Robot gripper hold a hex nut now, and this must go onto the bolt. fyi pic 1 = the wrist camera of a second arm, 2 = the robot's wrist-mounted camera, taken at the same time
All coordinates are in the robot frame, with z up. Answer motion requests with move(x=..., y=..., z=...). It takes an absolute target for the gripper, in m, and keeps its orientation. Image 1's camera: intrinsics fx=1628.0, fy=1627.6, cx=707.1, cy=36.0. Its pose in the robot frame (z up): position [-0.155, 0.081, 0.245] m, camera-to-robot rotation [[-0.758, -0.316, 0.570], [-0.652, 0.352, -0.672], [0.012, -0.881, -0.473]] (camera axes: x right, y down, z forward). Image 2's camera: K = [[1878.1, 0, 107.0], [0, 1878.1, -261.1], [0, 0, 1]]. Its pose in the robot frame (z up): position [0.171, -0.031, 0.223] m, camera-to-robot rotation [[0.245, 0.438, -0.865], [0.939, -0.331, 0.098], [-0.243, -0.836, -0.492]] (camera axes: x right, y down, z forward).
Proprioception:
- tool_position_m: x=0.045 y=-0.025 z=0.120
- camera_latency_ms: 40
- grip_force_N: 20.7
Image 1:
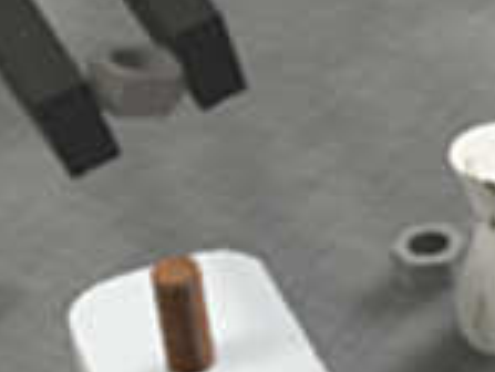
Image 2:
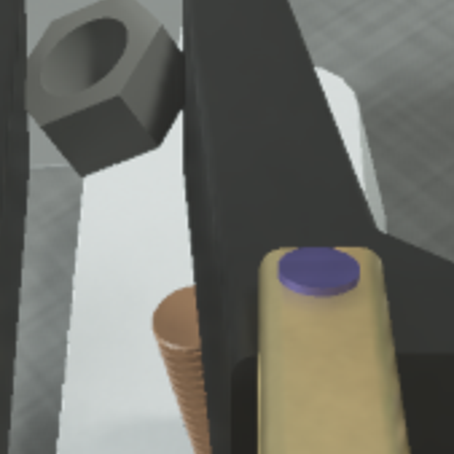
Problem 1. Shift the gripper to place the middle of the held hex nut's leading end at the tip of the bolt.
move(x=0.041, y=-0.025, z=0.091)
